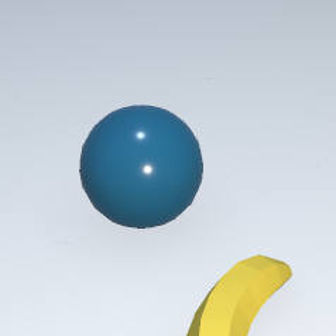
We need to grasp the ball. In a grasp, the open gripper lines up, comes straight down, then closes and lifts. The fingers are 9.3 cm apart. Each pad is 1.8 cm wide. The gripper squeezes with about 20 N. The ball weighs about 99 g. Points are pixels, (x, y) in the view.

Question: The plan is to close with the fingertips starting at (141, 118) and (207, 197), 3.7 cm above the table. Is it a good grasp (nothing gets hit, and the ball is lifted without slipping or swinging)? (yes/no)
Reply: yes
